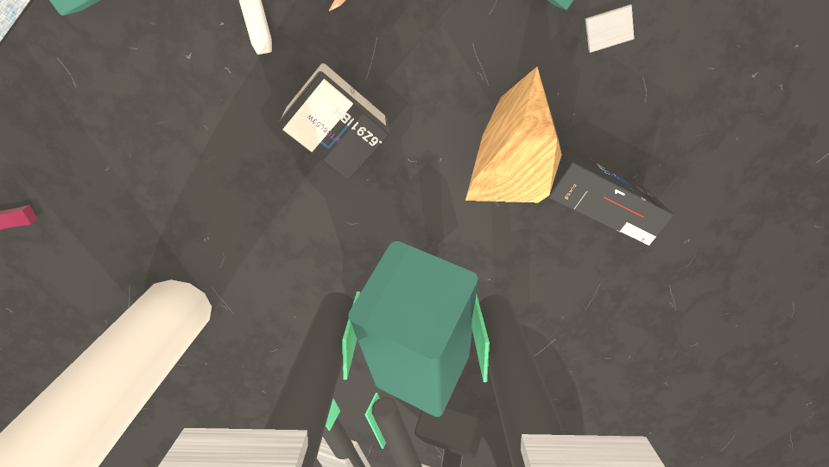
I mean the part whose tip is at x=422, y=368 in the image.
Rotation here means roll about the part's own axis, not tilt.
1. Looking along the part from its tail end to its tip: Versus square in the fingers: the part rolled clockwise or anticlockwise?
Clockwise
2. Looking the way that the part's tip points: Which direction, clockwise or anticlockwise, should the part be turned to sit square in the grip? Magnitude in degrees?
26° anticlockwise
